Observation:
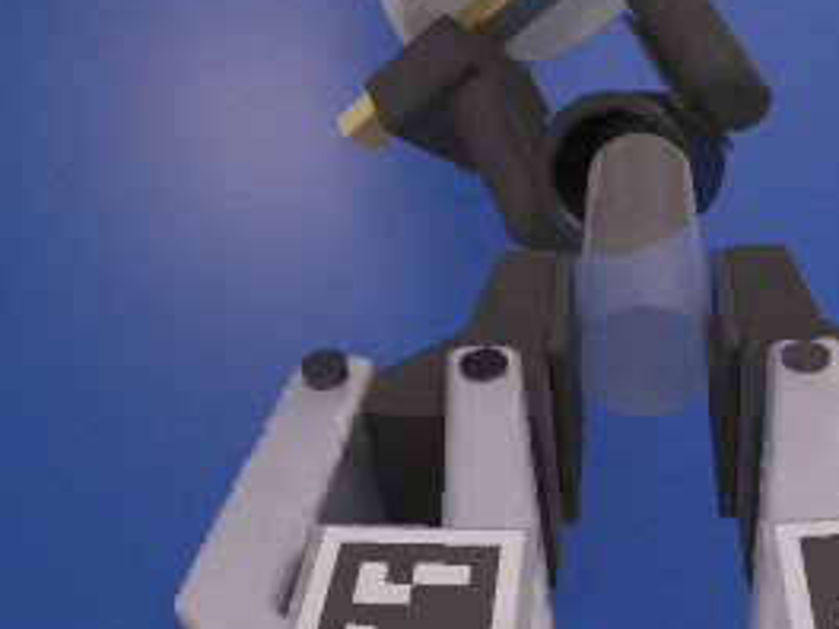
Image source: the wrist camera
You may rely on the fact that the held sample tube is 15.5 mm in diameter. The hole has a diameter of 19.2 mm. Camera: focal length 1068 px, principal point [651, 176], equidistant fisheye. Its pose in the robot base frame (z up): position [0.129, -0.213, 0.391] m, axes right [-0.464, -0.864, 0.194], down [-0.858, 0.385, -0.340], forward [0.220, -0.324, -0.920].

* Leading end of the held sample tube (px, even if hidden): [640, 177]
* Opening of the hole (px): [610, 173]
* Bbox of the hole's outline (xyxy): [552, 112, 669, 233]
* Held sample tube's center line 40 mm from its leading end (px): [643, 327]
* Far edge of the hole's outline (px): [554, 188]
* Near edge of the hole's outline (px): [667, 157]
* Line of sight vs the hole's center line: 17°
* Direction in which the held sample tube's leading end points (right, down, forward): [-0.02, -0.44, 0.90]
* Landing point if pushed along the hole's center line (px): [649, 174]

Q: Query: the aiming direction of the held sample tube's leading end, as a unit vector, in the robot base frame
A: [0.58, -0.44, -0.68]

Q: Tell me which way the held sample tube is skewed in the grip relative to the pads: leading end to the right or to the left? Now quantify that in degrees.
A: 0°

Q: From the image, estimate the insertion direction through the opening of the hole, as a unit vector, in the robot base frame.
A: [0.17, -0.55, -0.82]

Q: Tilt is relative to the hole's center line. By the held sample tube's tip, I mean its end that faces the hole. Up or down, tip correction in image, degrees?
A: Down 25°

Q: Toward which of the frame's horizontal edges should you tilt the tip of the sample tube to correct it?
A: Toward the bottom edge

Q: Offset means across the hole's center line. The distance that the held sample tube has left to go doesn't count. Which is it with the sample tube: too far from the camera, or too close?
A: Too close to the camera, 6.1 mm.

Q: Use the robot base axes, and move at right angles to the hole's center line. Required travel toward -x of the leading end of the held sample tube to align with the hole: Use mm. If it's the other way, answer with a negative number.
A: -3.4

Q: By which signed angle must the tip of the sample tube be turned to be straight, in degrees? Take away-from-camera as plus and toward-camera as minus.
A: -8°

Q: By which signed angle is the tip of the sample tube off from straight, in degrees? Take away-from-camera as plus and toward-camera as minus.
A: +8°
